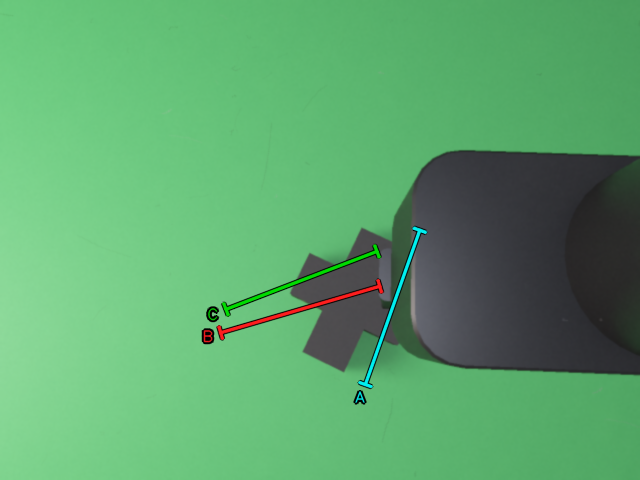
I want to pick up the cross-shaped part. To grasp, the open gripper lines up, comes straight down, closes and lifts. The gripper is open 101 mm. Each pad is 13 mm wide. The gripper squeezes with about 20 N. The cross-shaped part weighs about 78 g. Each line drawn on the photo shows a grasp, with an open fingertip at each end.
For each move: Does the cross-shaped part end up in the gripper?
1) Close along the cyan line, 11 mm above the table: Yes.
